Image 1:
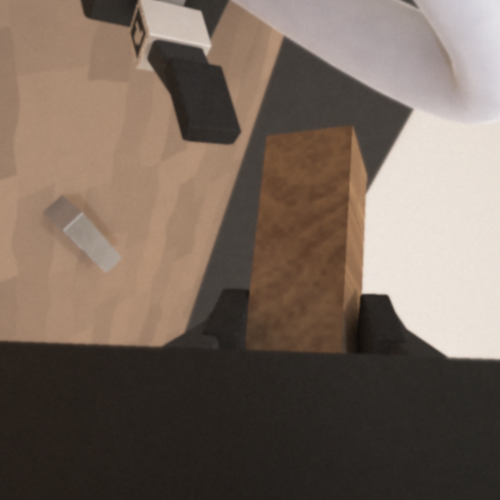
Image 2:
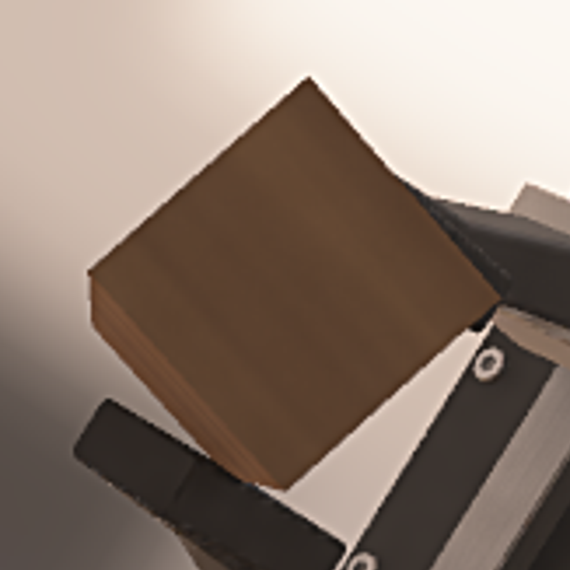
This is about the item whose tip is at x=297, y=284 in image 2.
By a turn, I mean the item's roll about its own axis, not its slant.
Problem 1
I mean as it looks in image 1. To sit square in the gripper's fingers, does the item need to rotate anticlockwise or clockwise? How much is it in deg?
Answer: 16° clockwise

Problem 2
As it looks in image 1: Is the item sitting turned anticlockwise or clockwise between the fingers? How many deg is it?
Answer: 16° anticlockwise

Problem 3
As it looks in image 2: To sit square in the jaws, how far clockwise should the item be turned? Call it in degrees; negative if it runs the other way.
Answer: -16

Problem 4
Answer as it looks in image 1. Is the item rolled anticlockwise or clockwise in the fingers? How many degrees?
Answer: 16° anticlockwise
